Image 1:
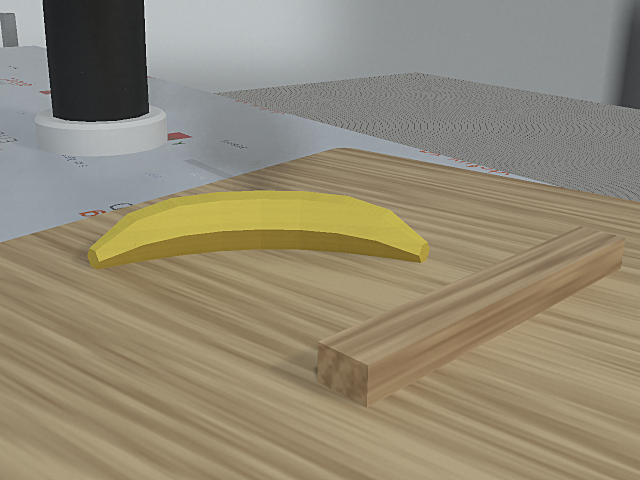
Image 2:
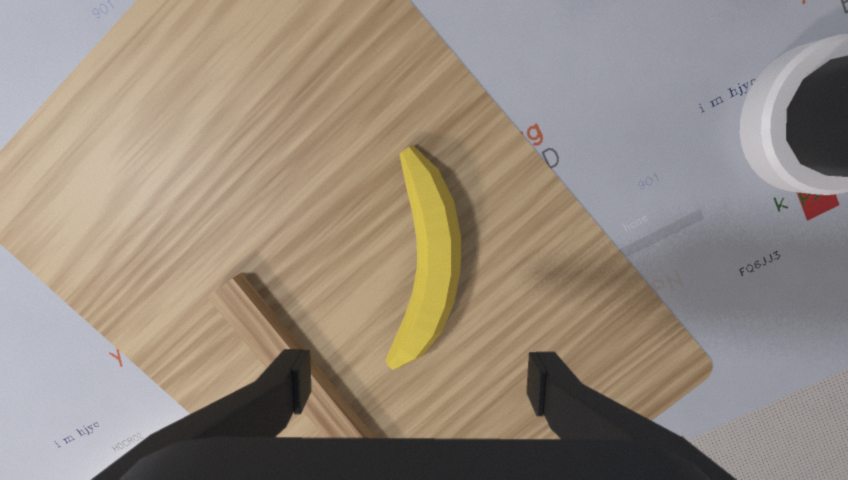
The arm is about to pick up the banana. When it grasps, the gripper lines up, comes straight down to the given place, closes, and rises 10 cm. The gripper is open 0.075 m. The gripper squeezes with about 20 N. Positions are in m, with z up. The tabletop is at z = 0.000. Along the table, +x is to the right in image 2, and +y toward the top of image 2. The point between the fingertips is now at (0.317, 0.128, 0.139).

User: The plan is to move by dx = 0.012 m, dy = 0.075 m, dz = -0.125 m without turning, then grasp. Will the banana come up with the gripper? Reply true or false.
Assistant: false

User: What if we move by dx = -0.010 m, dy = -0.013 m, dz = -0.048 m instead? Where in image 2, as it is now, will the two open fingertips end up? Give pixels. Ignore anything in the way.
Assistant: (316, 346) and (480, 347)

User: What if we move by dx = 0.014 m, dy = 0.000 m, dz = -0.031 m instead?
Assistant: (362, 334) and (542, 336)

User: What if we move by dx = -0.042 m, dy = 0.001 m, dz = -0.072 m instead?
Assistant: (262, 301) and (411, 302)

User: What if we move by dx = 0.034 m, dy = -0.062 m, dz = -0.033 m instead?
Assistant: (411, 463) and (579, 464)
